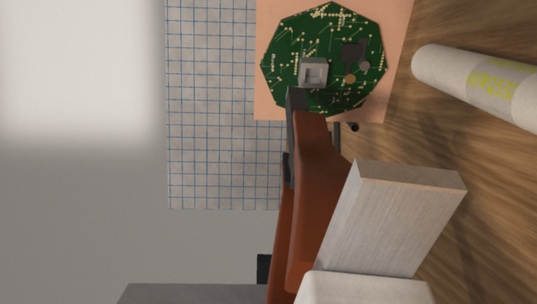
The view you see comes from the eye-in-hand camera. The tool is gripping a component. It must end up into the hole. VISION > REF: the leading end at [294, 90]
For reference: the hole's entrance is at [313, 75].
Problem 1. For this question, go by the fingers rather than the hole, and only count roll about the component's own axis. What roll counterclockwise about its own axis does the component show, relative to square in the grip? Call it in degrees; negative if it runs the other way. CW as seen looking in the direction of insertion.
+3

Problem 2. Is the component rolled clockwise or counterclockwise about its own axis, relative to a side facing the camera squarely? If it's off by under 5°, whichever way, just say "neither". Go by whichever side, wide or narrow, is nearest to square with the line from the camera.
Clockwise

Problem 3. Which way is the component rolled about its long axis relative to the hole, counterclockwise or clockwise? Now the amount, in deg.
Clockwise, 5°

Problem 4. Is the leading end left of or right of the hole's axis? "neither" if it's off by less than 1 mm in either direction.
Left

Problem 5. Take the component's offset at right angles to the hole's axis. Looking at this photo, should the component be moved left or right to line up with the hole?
It should be moved right.

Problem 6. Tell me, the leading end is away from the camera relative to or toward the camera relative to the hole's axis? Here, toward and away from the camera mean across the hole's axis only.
Toward

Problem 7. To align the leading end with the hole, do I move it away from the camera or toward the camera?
Away

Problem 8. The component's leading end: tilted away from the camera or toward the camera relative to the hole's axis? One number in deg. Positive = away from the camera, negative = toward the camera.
-1
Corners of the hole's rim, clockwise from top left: [306, 68], [322, 68], [320, 83], [304, 82]
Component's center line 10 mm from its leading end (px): [295, 101]
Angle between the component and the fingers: 1°
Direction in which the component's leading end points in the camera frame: [-0.02, -0.63, 0.77]
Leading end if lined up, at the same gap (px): [316, 90]
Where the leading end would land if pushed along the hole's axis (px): [292, 75]
